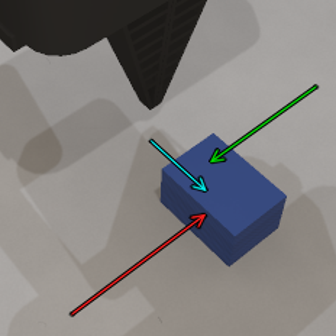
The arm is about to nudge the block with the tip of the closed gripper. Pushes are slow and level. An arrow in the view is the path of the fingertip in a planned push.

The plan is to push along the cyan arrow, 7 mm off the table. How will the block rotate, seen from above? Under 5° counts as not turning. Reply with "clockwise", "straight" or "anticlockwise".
straight
